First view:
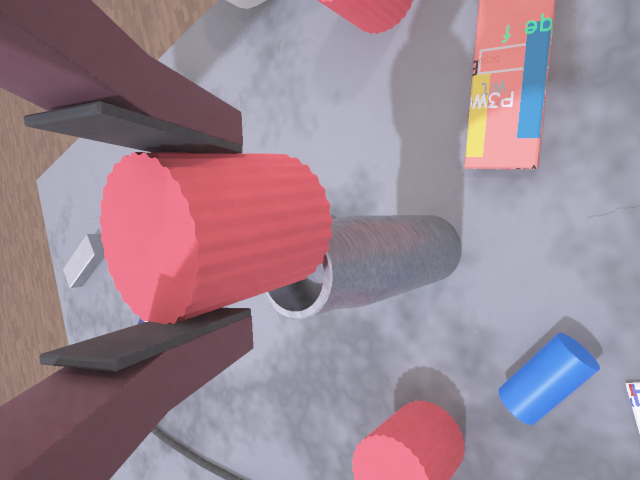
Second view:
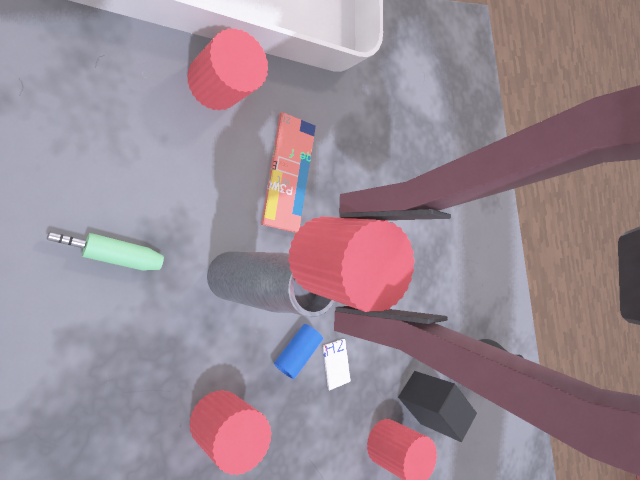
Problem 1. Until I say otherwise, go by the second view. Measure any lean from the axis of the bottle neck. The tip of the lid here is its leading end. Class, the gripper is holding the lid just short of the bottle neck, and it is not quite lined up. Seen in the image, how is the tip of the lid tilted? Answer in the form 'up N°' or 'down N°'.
up 6°
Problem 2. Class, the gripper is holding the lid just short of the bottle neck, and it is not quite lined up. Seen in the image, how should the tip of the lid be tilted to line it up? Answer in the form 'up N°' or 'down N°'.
down 6°
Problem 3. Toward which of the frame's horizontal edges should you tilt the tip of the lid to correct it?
Toward the bottom edge
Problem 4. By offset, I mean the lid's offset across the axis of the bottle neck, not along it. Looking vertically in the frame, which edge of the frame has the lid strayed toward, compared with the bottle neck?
The top edge
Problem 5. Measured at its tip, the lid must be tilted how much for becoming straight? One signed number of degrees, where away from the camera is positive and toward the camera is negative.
-2°
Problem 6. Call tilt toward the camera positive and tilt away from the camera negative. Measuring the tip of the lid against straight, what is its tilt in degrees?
-2°
